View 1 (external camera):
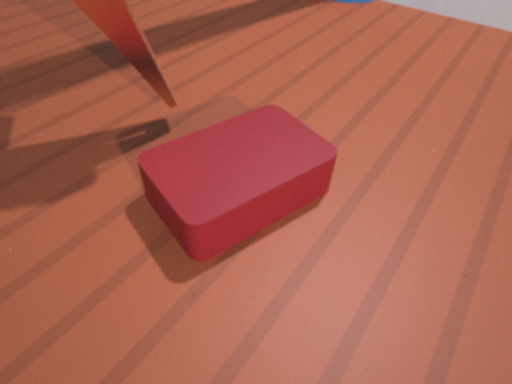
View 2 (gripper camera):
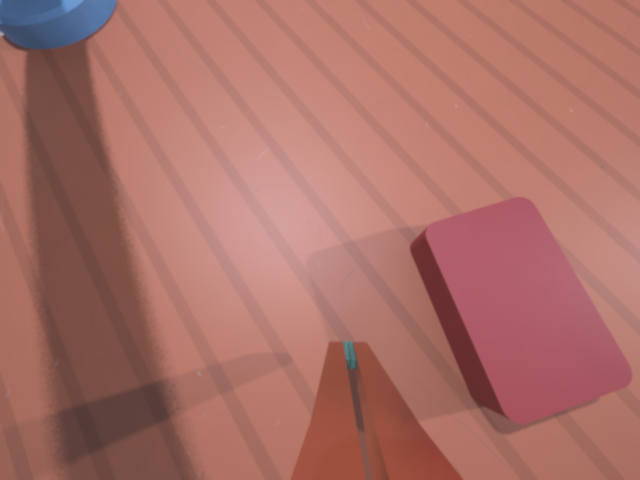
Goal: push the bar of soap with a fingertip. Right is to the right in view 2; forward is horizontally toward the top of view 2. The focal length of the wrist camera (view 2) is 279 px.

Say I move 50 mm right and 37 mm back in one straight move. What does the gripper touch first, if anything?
Nothing

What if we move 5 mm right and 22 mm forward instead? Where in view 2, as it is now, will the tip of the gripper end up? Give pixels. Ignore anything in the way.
(356, 297)
